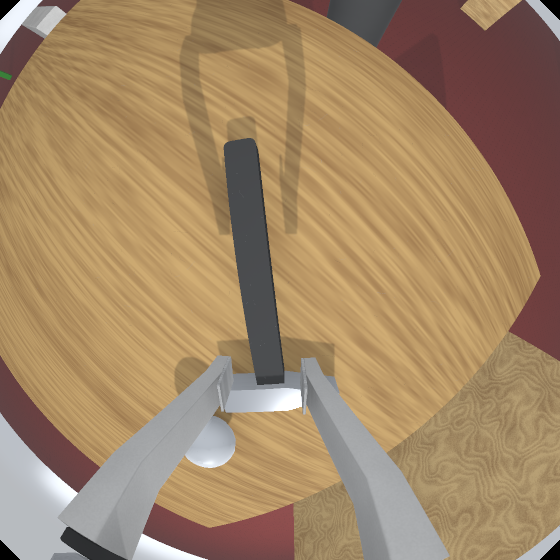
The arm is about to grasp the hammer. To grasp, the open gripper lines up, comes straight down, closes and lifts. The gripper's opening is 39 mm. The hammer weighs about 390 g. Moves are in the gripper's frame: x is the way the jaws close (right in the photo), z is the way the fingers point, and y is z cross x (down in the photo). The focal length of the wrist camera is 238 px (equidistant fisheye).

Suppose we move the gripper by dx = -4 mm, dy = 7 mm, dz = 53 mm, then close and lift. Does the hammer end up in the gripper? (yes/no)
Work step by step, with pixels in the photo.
Open fingertips: (241, 339) and (290, 340)
Their height above the table: 6 mm
Way in: clear.
The fingers overlap it by 13 mm from their tips.
Width at the pads: 23 mm
Once gripped, the pads press on it head-on.
Weight: about 390 g
Center of mass: (267, 380), 34 mm horizontally from the middle of where it's gripped
The pads can hold that.
Answer: yes

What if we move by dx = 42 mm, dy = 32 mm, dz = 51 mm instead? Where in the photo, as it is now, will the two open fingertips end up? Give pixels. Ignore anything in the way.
(298, 369) and (345, 367)

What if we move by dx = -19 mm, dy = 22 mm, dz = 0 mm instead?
(206, 394) and (267, 398)
